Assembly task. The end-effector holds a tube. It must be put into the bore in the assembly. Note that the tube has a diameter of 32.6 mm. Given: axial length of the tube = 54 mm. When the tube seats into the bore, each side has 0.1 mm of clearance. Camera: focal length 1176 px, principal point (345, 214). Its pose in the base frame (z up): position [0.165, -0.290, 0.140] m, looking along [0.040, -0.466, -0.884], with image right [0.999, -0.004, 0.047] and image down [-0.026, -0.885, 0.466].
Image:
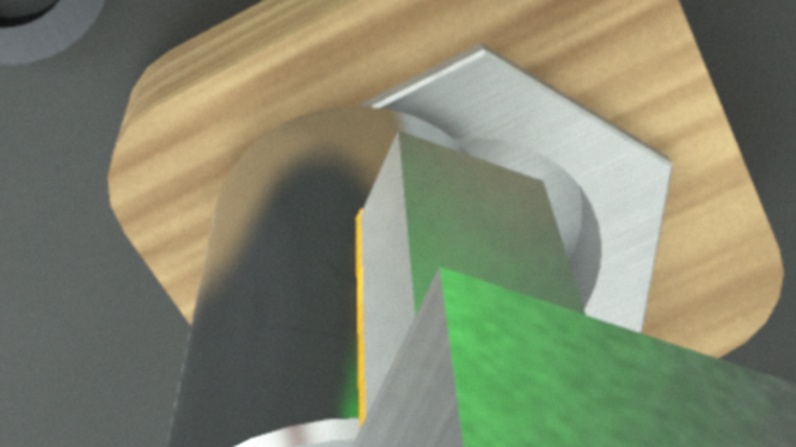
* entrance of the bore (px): (463, 265)
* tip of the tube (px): (355, 237)
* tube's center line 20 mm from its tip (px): (357, 339)
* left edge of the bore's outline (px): (327, 291)
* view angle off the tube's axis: 30°
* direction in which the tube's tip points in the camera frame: [0.00, -0.48, 0.87]
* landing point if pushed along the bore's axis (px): (354, 227)
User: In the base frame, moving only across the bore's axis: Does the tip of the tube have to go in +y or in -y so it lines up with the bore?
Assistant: -y
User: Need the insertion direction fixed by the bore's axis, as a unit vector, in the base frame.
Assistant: [0.00, 0.00, -1.00]
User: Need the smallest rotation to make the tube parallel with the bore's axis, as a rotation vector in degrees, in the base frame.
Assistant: [-1, 3, 0]
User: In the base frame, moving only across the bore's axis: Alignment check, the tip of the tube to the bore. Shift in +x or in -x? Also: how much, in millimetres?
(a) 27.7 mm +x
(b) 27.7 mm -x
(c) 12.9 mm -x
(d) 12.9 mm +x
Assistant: d
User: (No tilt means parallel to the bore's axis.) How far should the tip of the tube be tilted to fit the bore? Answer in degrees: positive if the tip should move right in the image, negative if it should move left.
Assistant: -3°
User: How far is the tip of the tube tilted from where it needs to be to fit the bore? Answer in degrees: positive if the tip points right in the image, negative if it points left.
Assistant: +3°
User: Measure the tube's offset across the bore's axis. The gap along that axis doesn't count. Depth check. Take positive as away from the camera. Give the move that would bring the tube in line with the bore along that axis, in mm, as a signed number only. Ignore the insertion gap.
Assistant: +7.7
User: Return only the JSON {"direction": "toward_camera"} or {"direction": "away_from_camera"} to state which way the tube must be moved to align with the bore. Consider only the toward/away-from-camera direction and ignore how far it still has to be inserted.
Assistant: {"direction": "away_from_camera"}
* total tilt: 3°
